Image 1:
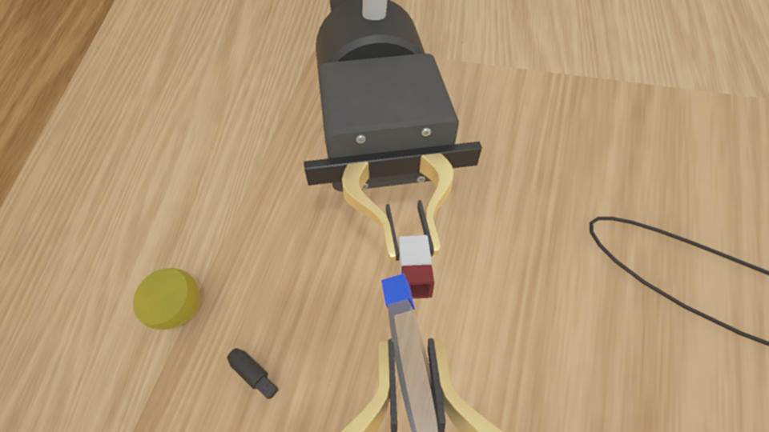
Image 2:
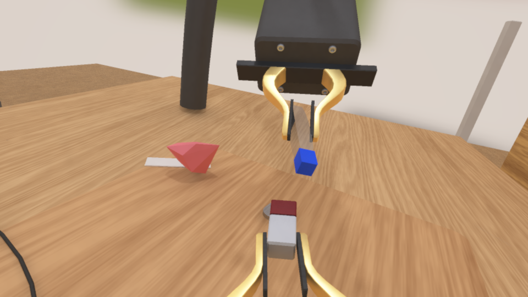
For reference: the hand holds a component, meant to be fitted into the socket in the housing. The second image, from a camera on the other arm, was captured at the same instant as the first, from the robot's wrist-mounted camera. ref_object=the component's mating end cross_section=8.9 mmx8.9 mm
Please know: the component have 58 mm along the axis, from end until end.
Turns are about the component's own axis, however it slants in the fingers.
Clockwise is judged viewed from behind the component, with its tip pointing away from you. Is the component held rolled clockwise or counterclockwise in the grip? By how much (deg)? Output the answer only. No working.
16.0° counterclockwise
